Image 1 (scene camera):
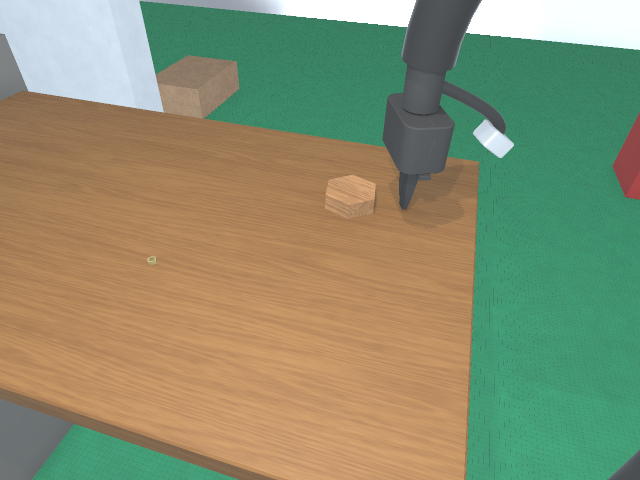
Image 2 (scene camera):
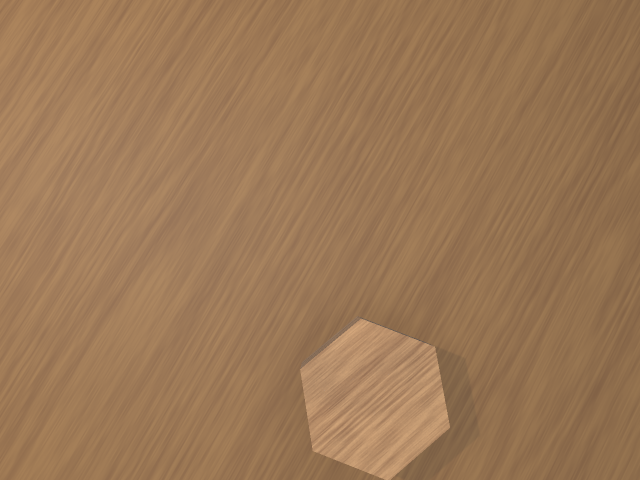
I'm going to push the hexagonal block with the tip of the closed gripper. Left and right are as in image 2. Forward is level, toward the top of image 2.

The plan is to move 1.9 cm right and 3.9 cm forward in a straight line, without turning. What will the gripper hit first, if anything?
The hexagonal block
